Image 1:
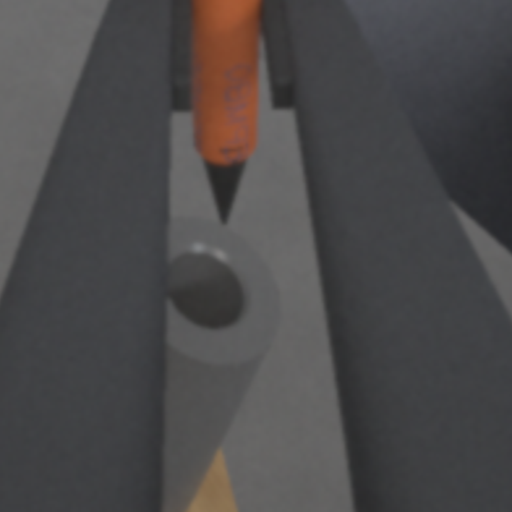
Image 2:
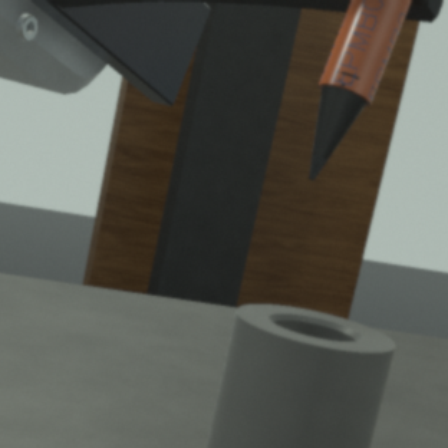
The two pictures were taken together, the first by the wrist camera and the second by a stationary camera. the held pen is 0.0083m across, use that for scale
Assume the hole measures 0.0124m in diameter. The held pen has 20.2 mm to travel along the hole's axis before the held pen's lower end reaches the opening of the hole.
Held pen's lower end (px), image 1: [224, 222]
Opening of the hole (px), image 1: [206, 284]
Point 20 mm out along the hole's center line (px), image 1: [252, 183]
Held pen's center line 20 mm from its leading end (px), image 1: [225, 97]
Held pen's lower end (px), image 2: [311, 179]
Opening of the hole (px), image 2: [315, 327]
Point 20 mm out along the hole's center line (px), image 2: [346, 194]
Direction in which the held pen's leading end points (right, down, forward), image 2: [-0.37, 0.93, -0.03]
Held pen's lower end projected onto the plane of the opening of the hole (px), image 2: [281, 309]
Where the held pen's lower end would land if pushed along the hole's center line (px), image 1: [176, 329]

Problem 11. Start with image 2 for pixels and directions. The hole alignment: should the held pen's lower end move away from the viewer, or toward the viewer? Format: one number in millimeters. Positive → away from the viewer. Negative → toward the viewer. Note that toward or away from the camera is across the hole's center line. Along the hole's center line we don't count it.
-7.6

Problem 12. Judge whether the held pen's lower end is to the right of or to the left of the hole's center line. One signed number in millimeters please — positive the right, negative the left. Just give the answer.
-5.5

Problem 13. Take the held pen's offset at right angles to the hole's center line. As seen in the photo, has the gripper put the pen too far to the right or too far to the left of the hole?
It has put it too far to the left.

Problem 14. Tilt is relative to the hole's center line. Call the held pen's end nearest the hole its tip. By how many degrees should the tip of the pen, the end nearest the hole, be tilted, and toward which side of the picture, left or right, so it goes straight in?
8° to the right

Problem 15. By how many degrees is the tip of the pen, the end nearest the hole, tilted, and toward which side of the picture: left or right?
8° to the left

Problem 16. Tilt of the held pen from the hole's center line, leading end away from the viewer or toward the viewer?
Toward

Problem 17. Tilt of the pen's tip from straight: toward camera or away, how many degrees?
Toward, 17°

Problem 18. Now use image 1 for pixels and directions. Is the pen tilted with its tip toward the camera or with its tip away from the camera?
It's tilted 7° with its tip away from the camera.

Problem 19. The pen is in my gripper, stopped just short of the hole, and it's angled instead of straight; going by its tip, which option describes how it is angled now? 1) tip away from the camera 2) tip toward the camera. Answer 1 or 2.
1
